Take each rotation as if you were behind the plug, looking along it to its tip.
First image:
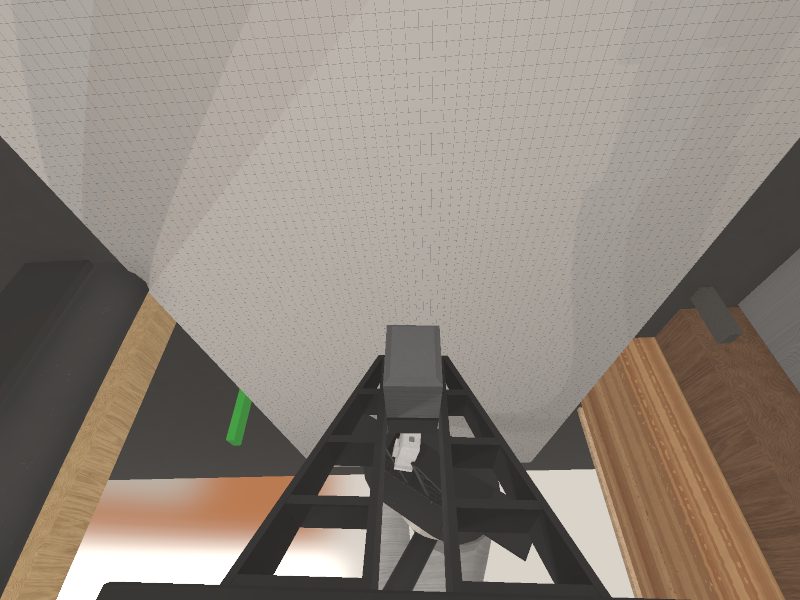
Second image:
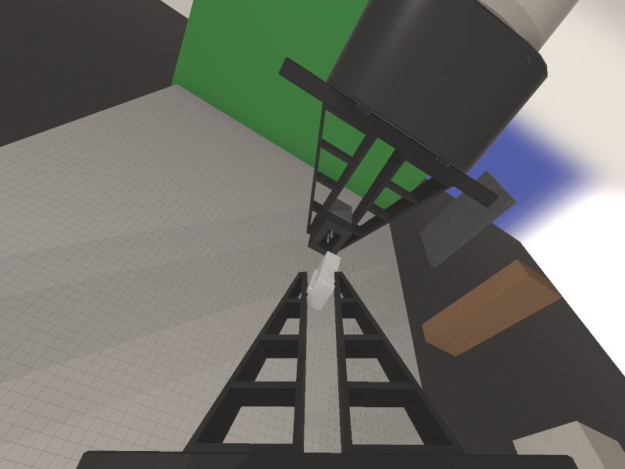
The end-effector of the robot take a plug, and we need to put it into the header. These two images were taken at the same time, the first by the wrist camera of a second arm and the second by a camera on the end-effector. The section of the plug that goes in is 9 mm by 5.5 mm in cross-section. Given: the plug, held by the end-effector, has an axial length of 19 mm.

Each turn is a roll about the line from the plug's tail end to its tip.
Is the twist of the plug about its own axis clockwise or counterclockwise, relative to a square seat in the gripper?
Clockwise
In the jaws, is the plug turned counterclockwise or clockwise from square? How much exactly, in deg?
Clockwise, 25.8°
